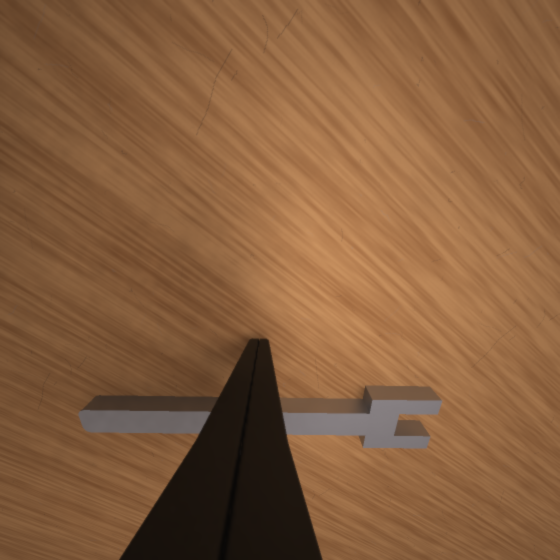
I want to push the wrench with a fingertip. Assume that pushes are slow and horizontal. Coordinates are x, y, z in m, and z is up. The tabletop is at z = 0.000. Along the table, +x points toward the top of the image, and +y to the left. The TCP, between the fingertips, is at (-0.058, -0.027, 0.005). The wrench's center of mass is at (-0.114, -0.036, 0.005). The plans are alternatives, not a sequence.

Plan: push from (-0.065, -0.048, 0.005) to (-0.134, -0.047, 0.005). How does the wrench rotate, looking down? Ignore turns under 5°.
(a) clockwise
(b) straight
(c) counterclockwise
a

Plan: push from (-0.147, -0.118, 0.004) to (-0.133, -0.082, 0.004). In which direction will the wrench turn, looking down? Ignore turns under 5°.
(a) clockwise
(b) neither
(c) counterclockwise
b
